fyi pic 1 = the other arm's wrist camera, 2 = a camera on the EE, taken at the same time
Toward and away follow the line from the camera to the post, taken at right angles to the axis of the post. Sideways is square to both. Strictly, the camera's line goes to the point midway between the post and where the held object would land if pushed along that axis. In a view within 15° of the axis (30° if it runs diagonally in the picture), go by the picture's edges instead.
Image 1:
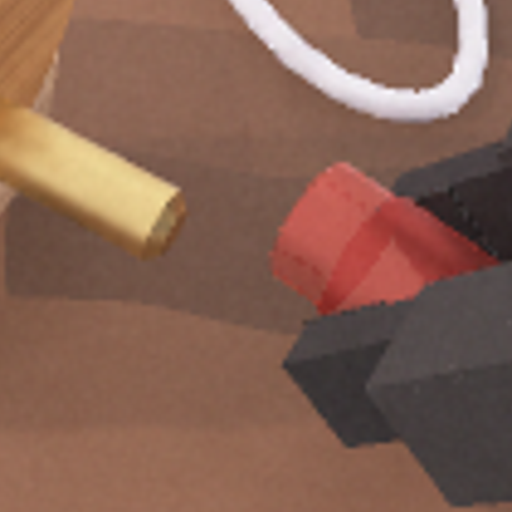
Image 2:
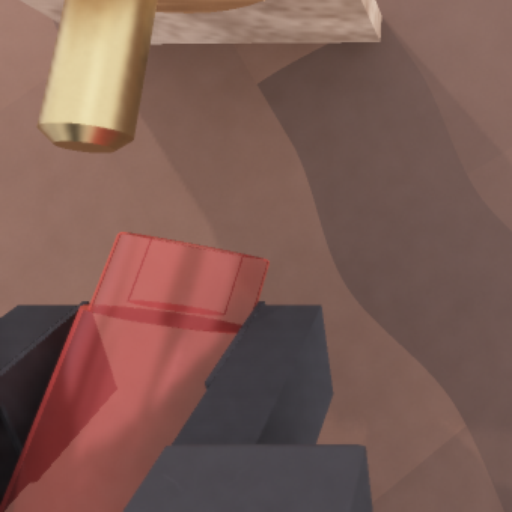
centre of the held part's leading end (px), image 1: (308, 217)
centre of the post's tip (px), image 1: (174, 232)
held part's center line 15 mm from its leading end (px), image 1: (395, 278)
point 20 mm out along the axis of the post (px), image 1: (306, 307)
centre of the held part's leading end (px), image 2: (198, 247)
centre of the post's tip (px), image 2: (85, 147)
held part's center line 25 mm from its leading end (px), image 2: (128, 453)
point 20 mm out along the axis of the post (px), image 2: (55, 299)
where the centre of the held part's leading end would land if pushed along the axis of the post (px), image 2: (211, 151)
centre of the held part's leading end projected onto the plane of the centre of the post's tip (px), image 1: (224, 171)

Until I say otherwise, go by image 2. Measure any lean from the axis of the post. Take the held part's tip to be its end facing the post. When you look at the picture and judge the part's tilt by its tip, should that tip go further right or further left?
The tip should go further left.

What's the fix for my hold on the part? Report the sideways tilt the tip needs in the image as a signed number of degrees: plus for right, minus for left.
-10°
